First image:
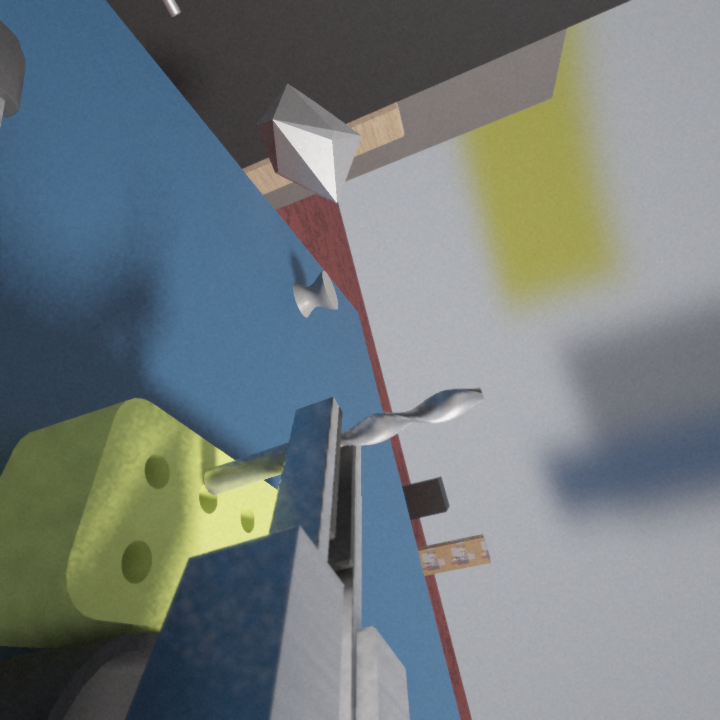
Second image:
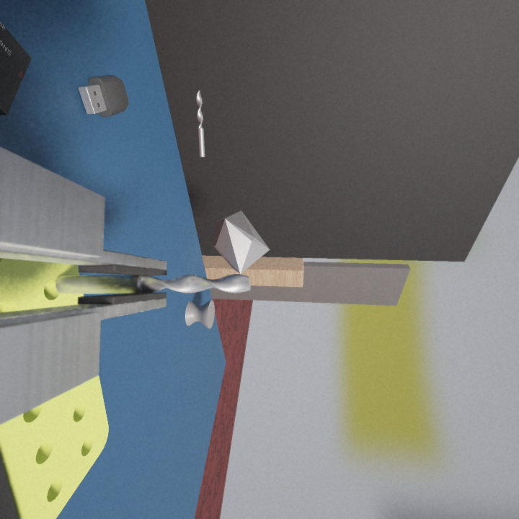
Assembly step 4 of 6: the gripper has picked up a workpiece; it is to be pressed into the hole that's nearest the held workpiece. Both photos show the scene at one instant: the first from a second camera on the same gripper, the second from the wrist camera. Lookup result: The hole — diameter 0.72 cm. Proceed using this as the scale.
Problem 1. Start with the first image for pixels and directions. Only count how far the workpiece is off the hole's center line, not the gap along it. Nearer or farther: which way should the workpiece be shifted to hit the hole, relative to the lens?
Nearer
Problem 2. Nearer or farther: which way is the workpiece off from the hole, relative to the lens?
Farther
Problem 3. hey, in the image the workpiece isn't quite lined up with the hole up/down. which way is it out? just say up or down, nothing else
up
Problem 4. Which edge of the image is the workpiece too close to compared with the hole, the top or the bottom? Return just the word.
top
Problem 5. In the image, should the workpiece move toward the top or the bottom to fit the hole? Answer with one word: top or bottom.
bottom
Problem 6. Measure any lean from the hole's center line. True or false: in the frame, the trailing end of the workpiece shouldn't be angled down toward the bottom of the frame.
False
